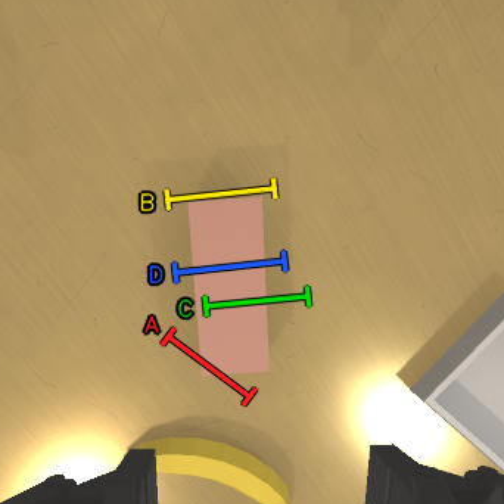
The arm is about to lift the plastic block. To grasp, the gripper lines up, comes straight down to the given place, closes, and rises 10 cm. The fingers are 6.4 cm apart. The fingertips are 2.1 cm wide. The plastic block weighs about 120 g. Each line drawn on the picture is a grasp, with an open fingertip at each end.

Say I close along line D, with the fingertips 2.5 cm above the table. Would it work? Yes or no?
Yes
